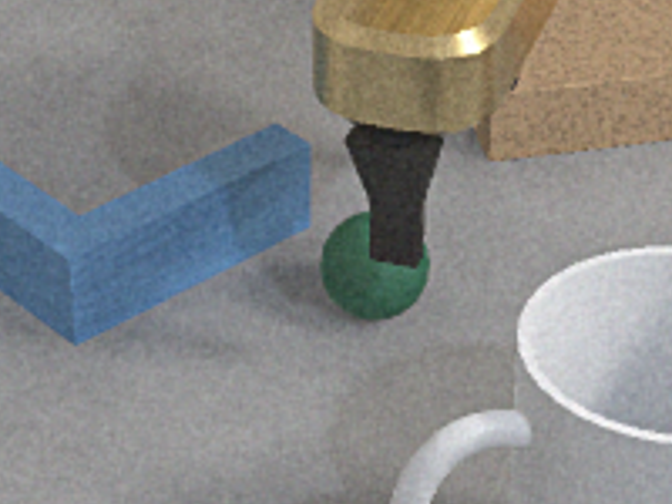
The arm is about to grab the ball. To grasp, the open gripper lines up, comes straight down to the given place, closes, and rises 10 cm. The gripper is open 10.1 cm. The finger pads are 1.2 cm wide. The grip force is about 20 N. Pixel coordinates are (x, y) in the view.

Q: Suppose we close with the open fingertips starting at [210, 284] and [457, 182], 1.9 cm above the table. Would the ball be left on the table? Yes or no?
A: Yes
